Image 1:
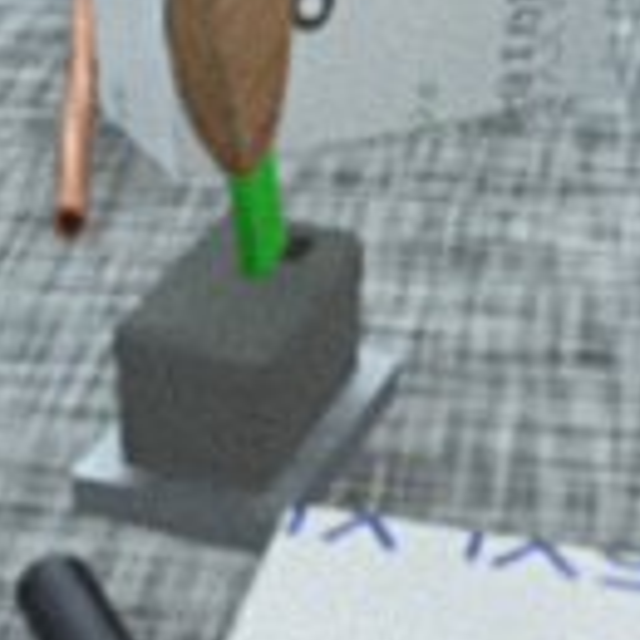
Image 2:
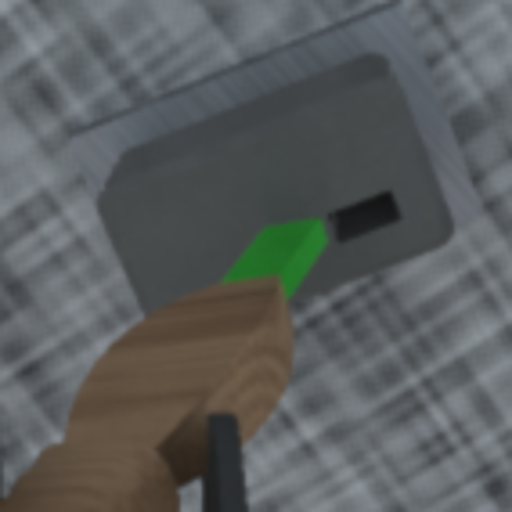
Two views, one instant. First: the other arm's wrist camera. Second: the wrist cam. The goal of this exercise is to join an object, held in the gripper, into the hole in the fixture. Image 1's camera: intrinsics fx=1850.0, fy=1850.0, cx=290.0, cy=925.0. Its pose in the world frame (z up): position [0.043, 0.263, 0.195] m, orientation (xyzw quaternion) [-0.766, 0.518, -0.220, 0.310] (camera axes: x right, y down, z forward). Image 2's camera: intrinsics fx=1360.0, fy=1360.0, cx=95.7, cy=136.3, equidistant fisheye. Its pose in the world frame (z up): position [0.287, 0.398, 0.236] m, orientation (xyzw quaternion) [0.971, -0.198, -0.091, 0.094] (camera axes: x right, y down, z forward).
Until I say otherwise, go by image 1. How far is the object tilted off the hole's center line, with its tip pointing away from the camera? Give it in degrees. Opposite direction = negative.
17
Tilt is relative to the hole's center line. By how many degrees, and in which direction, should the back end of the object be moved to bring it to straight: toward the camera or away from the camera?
17°, away from the camera
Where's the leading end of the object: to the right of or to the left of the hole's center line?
Left
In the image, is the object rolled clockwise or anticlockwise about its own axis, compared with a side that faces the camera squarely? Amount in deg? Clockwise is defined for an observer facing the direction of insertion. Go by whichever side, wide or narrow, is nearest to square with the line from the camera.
Can't tell exactly from this view: probably between 59° clockwise and 16° clockwise. I'd look again from closer, or from another side.
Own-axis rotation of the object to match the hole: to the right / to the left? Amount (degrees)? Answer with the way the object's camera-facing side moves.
6° right
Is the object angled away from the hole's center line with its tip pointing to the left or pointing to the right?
Right
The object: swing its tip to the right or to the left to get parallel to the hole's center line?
Left
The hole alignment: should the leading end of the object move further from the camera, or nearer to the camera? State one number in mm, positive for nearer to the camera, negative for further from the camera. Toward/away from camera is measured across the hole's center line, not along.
-7
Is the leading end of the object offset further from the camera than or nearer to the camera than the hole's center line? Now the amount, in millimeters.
7 mm nearer
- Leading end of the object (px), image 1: [262, 260]
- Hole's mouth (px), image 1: [295, 247]
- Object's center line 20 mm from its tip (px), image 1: [246, 138]
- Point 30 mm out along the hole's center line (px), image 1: [299, 24]
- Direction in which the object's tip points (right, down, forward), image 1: [0.09, 0.46, 0.88]
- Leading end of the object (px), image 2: [296, 233]
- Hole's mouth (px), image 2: [364, 216]
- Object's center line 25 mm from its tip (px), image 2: [228, 325]
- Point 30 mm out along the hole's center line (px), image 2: [379, 299]
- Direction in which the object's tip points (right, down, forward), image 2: [0.41, -0.33, 0.85]
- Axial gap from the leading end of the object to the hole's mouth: 2 mm
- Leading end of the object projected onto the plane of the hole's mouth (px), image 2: [296, 229]
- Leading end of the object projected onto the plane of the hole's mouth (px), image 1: [262, 270]
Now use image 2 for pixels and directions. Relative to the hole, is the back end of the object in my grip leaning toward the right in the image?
No
